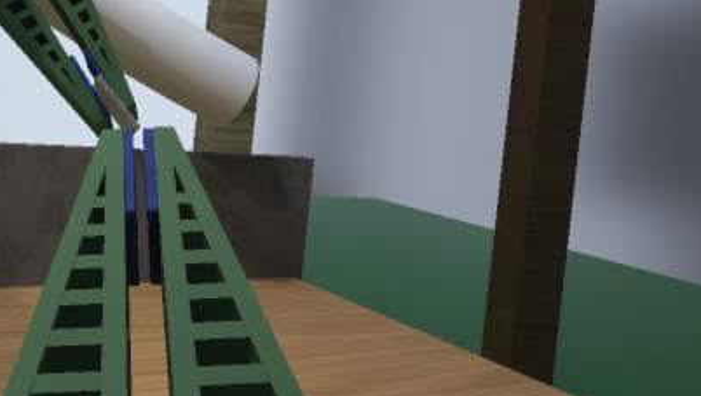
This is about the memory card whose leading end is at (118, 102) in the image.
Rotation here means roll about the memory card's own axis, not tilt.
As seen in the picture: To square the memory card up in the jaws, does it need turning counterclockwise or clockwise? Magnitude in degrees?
Clockwise, 8 deg
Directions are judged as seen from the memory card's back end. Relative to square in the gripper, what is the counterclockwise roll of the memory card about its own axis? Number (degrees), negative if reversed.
-8
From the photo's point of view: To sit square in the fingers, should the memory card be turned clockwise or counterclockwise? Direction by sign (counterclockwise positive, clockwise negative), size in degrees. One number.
-8
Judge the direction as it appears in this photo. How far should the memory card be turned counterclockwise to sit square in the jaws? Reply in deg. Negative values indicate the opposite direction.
-8
